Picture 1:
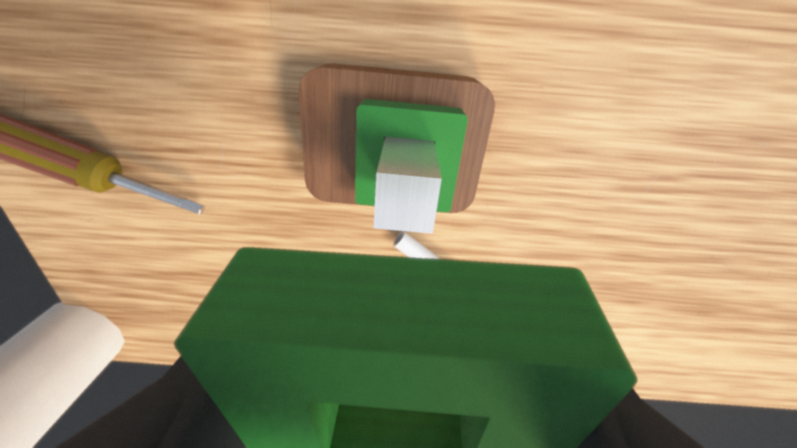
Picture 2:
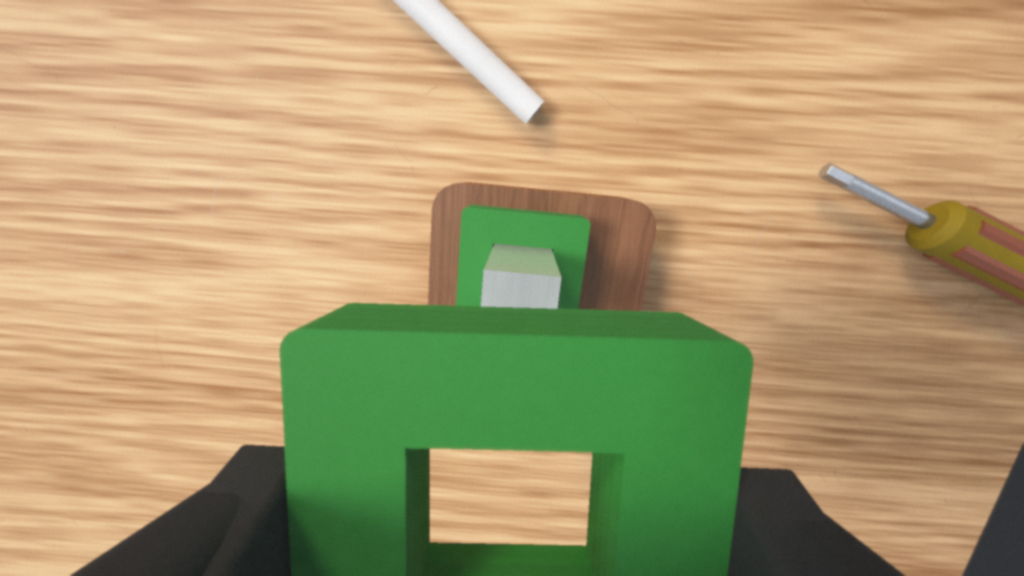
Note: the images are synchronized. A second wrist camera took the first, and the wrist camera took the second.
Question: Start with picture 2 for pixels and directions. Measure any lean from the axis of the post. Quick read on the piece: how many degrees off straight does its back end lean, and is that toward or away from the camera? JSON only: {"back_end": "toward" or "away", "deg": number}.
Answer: {"back_end": "toward", "deg": 7}

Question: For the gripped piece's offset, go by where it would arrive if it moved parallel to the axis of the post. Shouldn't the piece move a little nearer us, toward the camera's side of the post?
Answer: Yes

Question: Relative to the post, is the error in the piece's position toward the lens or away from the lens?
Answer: Away from the lens

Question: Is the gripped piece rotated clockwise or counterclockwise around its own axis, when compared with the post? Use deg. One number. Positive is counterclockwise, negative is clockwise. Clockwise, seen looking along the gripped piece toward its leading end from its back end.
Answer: 4
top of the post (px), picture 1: (406, 204)
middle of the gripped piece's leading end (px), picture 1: (401, 353)
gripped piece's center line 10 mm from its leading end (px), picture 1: (397, 417)
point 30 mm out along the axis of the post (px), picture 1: (404, 259)
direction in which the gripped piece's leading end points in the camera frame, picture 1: [0.07, -0.61, 0.79]
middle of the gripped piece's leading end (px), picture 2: (510, 471)
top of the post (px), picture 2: (518, 310)
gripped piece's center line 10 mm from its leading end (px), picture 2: (511, 525)
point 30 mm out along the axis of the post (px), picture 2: (516, 358)
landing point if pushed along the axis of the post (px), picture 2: (517, 319)
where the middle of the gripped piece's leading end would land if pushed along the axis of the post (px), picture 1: (406, 197)

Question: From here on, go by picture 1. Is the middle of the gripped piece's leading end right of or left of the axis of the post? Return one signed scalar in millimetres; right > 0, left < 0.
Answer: 0

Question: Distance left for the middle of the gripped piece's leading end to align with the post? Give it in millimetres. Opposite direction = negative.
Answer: 0
